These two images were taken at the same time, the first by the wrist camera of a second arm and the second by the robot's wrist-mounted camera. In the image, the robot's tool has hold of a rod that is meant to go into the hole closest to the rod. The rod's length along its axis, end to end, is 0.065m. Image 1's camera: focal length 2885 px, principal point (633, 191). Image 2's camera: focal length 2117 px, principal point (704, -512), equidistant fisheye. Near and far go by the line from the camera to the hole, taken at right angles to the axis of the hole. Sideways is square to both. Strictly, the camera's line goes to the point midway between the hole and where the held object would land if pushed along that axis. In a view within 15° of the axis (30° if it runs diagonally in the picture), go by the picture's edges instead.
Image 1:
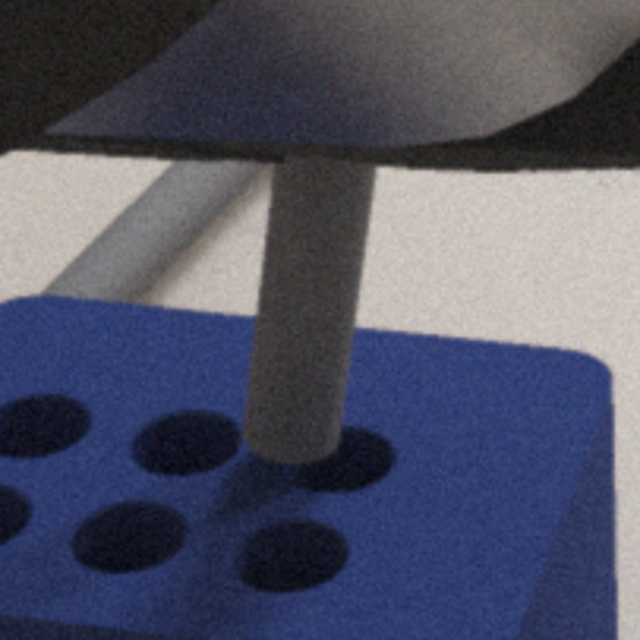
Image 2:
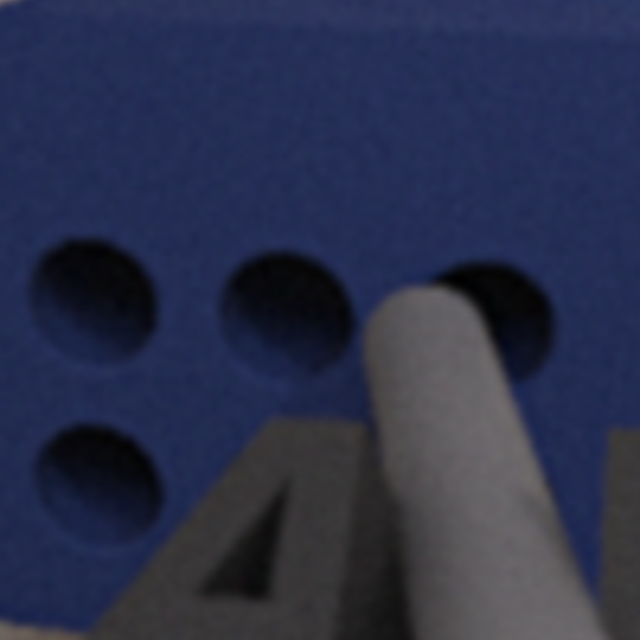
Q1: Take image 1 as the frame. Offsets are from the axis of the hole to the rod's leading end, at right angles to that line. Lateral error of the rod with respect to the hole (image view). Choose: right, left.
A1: Left

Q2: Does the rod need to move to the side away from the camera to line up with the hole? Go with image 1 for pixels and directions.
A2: No

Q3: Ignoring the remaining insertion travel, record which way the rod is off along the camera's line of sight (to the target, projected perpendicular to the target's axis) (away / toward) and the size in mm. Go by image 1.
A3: Away, 0.6 mm

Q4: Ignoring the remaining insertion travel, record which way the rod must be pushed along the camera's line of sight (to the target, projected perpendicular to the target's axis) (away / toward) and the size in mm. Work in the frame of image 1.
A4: Toward, 0.6 mm

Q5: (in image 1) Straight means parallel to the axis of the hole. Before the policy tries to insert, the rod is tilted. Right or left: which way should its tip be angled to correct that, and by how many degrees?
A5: Right, 10 degrees

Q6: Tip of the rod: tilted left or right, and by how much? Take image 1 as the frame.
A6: Left by 10°

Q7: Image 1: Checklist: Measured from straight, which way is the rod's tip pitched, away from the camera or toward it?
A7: The tip is pitched 4° away from the camera.

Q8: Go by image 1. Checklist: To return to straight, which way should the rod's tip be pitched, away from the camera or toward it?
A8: The tip should be pitched 4° toward the camera.

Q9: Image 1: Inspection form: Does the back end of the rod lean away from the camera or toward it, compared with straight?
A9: The back end leans 4° toward the camera.
